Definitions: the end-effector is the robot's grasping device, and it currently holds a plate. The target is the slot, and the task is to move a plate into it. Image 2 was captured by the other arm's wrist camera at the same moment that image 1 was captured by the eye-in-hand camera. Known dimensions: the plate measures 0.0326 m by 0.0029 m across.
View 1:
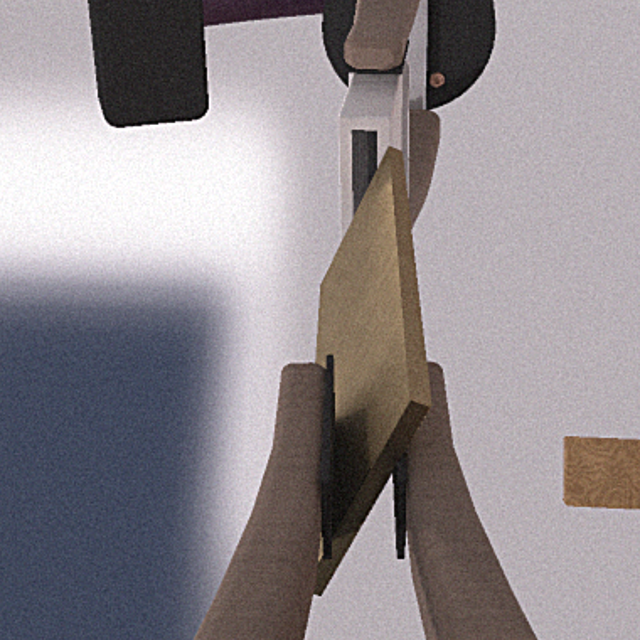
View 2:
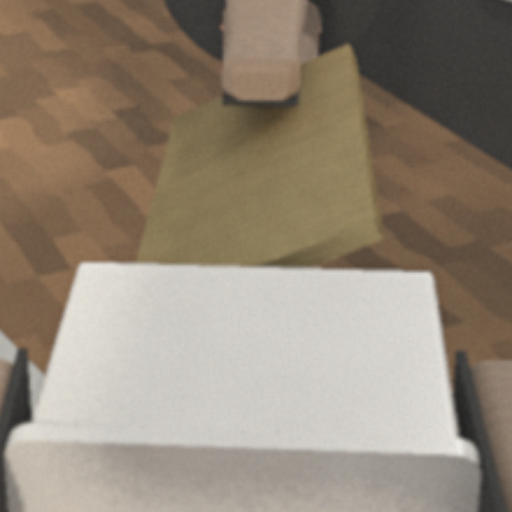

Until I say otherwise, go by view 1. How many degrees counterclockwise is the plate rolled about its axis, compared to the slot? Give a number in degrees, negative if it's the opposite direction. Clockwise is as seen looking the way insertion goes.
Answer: -24
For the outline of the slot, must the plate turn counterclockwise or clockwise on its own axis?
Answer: Counterclockwise
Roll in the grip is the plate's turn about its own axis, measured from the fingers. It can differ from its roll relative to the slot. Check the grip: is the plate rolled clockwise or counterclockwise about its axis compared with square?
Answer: Clockwise
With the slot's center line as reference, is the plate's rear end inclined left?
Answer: No
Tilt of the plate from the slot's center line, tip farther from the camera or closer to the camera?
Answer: Farther
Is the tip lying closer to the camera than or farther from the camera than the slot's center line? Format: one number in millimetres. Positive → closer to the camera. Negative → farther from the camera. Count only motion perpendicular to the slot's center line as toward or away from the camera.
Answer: 0.5
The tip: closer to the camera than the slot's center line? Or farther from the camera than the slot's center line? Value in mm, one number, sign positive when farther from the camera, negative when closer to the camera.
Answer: -0.5
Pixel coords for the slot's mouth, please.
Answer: x=365, y=212
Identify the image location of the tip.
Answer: x=360, y=219
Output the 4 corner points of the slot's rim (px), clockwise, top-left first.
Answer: x=351, y=129, x=377, y=130, x=377, y=288, x=353, y=287
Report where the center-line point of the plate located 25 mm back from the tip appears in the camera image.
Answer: x=360, y=285
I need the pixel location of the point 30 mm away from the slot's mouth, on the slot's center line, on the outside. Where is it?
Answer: x=347, y=290
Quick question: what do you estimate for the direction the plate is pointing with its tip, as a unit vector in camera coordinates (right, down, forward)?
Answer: [0.00, -0.41, 0.91]
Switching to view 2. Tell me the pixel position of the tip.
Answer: x=250, y=279
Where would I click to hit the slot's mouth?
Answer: x=254, y=304
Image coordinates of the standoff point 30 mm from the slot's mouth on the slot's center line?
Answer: x=263, y=184
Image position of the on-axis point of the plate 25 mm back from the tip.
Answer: x=256, y=200
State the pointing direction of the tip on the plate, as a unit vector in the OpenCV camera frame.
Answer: [-0.04, 0.31, -0.95]
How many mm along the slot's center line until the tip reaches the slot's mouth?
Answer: 4.6 mm
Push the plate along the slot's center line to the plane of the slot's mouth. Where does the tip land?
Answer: x=249, y=300
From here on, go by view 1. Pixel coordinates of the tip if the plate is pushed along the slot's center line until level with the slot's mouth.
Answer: x=362, y=209
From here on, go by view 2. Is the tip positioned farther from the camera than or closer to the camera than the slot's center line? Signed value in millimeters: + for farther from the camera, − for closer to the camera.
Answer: -0.5
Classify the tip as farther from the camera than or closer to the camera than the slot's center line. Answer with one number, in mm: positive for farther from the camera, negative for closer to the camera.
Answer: -0.5
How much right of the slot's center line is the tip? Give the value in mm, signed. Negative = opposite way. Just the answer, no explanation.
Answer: -0.7
